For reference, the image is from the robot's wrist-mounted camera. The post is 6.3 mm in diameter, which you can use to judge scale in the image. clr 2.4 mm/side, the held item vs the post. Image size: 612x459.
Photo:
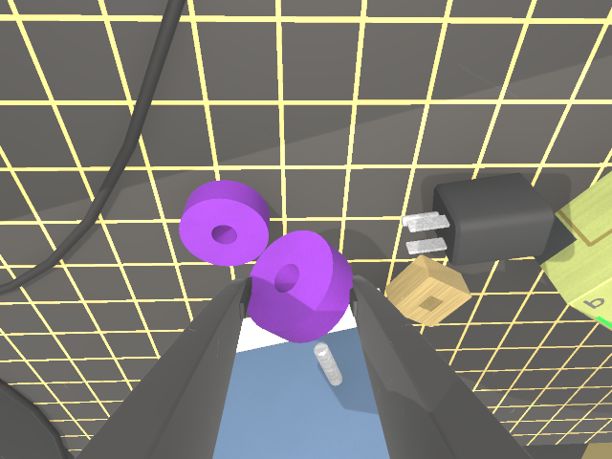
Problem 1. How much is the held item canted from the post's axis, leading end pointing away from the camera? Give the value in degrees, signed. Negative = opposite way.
5

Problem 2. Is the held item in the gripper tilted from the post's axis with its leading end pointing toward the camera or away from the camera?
Away

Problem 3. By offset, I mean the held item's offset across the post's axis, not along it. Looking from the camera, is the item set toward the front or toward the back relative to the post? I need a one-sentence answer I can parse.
It is set toward the back.

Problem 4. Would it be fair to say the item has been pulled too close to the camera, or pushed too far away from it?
pushed
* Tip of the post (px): (320, 347)
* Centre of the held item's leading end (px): (308, 292)
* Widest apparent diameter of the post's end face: 11 px
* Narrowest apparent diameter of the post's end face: 9 px
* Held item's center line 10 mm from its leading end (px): (293, 282)
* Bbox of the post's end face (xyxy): [315, 343, 325, 352]
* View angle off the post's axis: 35°
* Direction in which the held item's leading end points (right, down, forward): [0.57, 0.48, 0.67]
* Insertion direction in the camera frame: [0.29, 0.73, 0.62]

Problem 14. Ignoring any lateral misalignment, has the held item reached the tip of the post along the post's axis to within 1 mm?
No
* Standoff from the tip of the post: 28.9 mm
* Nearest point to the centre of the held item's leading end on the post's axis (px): (299, 306)
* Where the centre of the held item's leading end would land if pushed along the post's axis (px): (328, 334)
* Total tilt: 22°
